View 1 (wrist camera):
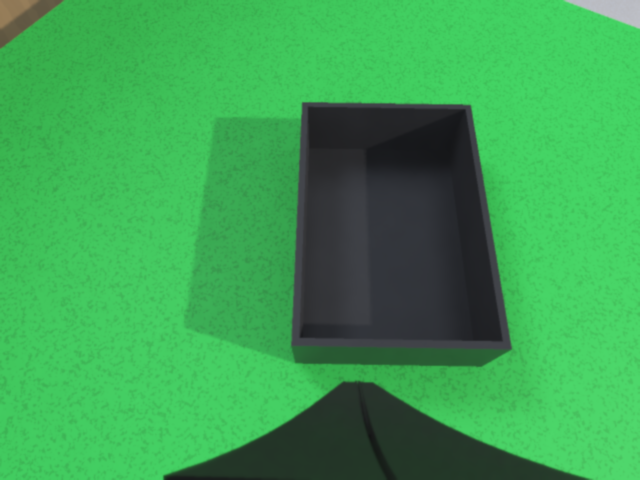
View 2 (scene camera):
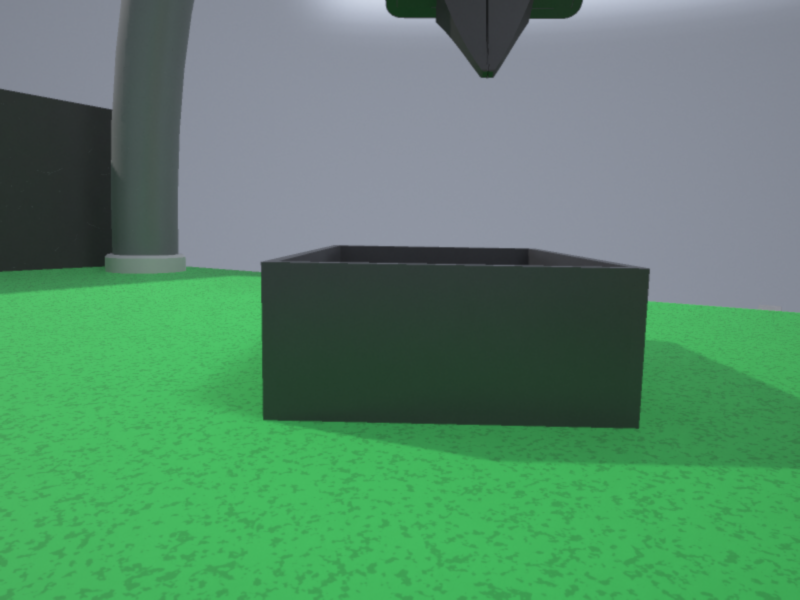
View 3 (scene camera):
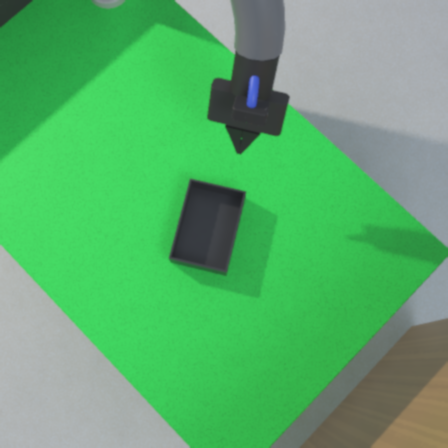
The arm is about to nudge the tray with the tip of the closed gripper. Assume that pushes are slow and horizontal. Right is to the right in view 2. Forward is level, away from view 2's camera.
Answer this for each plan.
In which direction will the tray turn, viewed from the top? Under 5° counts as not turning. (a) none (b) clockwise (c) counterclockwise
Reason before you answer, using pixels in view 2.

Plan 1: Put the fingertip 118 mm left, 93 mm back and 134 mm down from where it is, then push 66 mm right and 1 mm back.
Center of mass: (439, 324)
Path: (252, 321) to (396, 323)
Looking along the push, its line passes 19 mm left of the center of mass.
Pushing on the left turns it clockwise.
Answer: b
